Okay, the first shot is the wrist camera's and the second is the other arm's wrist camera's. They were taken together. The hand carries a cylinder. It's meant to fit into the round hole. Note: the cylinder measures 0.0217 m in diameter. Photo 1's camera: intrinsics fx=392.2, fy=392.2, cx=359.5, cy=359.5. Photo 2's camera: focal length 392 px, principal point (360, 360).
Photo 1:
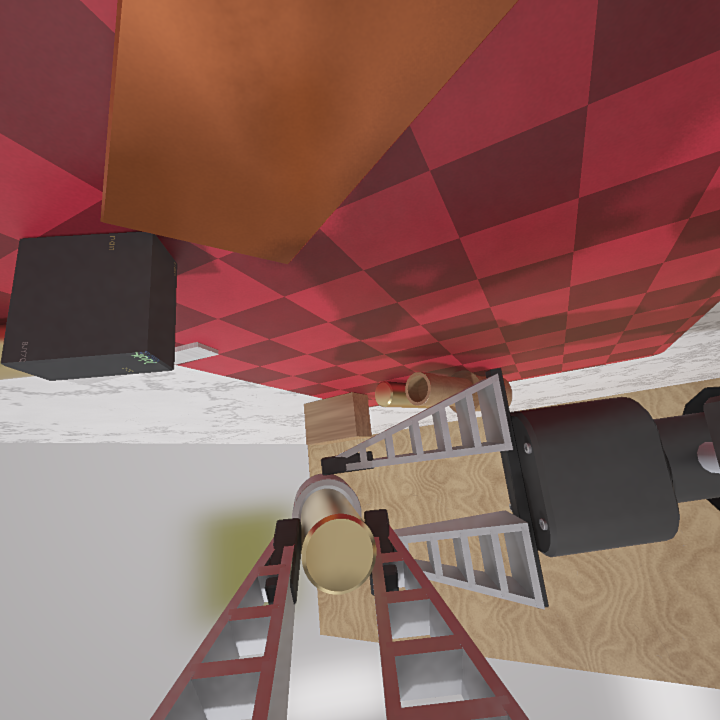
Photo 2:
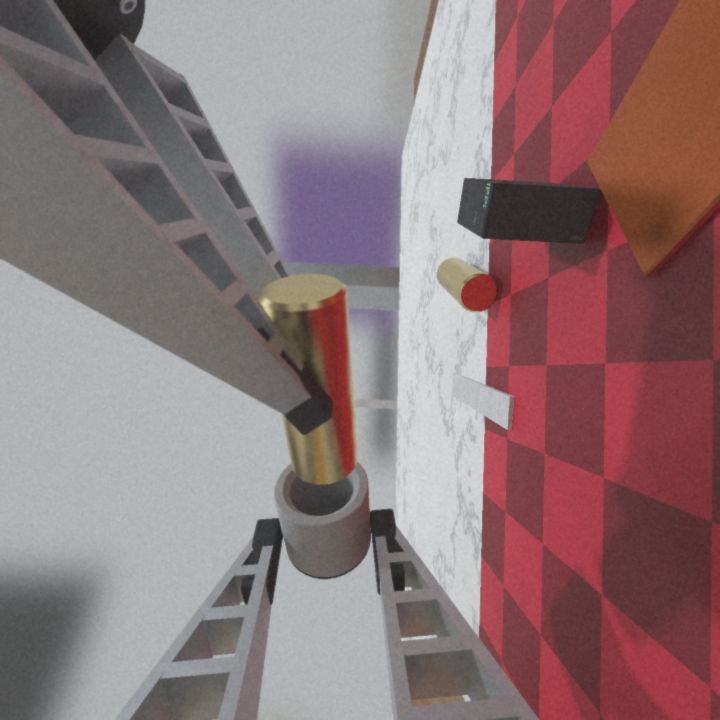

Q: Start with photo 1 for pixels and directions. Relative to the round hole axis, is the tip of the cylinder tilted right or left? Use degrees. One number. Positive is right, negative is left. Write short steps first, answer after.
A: Tip at (326, 514)
50 mm back along its center line: (336, 545)
If it were straight, that would be at (334, 545)
The difference has a component of 2.3 px right
At about 3.24 px/mm, that's 2.3 / 3.24 = 0.7 mm
Its rear end leans asin(0.7 / 50) = 1° that way, so its tip points left
Answer: -1

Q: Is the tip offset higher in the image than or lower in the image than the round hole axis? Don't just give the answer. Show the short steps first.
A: Tip at (326, 514), round hole at (327, 514)
Gap along the axis ≈ 10.3 mm
Pushed straight in, it lands at (325, 510)
Its miss has a component of 4.9 px up in the image
Scale that way ≈ 2.31 px/mm
Offset = 4.9 / 2.31 = 2.1 mm
Answer: higher
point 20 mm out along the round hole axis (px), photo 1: (329, 524)
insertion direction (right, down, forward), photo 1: [-0.13, 0.19, 0.97]
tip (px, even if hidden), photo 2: (325, 460)
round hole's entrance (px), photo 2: (321, 484)
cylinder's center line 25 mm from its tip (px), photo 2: (317, 399)
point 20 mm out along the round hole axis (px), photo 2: (315, 440)
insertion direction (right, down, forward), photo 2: [0.04, 0.85, 0.52]
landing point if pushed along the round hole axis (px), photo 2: (327, 482)

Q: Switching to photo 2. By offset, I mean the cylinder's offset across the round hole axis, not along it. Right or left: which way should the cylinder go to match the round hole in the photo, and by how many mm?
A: Left, 2.3 mm
